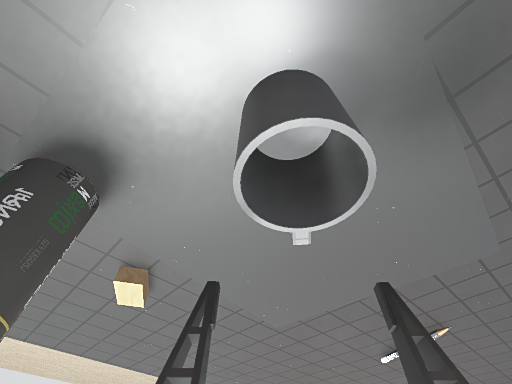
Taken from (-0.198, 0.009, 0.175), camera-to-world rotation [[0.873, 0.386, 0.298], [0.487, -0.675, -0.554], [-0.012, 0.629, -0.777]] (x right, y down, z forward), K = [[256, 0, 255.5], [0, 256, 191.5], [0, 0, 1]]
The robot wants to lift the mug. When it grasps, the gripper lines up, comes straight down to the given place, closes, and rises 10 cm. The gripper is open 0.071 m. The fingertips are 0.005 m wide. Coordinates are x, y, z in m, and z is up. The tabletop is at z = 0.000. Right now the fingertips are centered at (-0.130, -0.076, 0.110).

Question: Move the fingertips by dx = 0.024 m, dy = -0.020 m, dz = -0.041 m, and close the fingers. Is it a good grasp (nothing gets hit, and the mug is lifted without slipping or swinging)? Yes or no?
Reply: No

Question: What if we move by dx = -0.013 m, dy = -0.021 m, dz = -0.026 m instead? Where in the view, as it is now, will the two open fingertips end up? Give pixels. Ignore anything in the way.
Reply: (189, 253) and (314, 254)

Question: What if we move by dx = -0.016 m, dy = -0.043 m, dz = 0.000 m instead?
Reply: (160, 314) and (292, 315)

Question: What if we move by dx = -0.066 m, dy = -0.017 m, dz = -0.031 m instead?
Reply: (95, 209) and (233, 209)

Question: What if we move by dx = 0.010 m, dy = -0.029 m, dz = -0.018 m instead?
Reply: (219, 284) and (340, 285)

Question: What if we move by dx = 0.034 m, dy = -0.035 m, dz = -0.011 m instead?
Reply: (249, 310) and (366, 311)

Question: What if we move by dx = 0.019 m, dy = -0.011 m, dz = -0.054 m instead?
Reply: (249, 226) and (355, 227)

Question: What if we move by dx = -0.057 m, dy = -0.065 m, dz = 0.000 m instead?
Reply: (74, 312) and (205, 313)

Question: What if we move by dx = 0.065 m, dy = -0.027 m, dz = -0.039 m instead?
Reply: (294, 278) and (394, 278)
